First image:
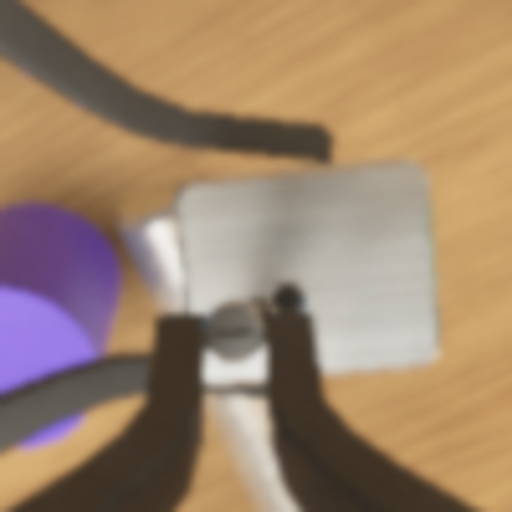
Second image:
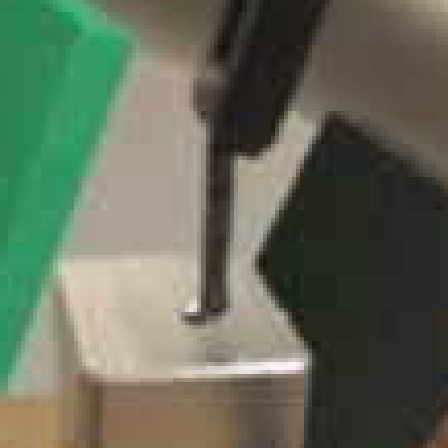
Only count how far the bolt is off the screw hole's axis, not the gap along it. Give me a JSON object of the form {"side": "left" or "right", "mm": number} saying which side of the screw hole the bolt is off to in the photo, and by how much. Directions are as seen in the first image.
{"side": "left", "mm": 3}

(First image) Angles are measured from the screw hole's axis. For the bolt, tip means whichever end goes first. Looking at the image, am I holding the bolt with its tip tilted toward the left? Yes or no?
No

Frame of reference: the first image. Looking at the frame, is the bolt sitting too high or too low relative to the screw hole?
Too low

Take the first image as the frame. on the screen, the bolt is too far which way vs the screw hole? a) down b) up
a
